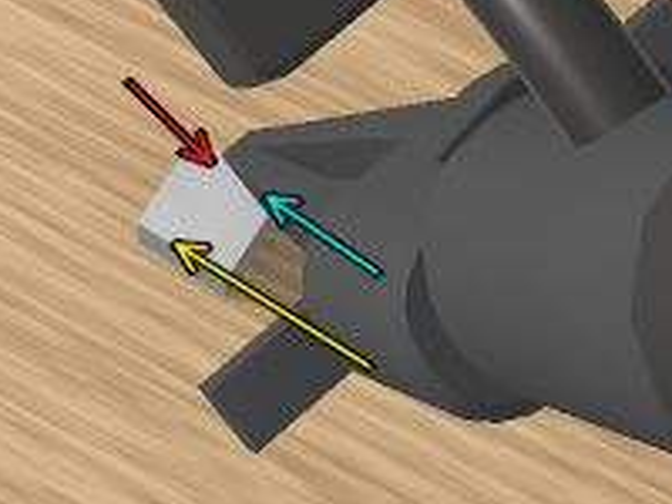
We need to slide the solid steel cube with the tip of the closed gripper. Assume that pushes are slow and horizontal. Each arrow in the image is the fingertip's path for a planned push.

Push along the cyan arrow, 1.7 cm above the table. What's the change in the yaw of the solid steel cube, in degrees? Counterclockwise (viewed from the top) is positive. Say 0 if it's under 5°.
28
